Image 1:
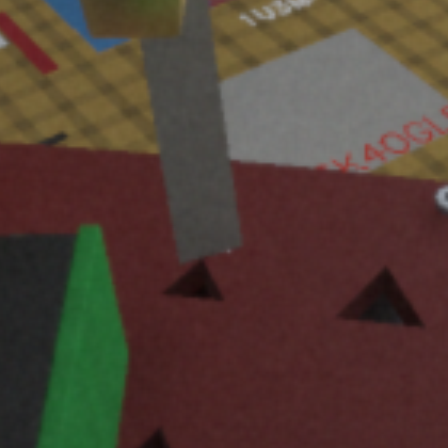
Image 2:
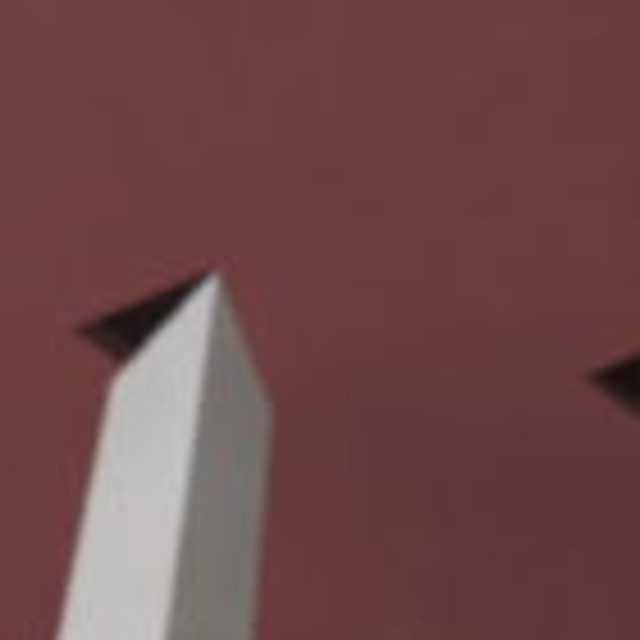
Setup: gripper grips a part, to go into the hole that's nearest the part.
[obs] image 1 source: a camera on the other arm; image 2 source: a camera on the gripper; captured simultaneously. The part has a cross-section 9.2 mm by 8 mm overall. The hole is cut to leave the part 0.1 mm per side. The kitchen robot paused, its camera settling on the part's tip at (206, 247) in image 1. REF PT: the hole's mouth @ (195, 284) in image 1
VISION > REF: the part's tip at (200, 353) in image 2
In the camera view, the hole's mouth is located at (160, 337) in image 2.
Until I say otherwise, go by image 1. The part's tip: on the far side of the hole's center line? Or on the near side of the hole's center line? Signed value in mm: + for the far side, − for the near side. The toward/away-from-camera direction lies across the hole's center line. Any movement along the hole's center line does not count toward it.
-1.7
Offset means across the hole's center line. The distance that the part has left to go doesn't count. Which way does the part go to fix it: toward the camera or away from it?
Away from the camera, 1.7 mm.
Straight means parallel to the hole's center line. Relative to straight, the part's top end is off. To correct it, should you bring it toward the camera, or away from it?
toward
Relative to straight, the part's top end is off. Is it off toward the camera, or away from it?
away
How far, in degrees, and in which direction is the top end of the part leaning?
5° to the left
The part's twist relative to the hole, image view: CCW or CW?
CCW
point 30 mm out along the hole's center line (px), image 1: (185, 126)
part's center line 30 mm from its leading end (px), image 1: (175, 58)
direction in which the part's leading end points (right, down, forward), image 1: [0.07, 0.75, 0.66]
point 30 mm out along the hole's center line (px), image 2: (212, 521)
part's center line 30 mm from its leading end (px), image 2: (162, 612)
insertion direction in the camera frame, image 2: [-0.08, -0.28, 0.96]
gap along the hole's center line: 9.2 mm
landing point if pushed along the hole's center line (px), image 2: (185, 305)
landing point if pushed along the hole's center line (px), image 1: (208, 291)
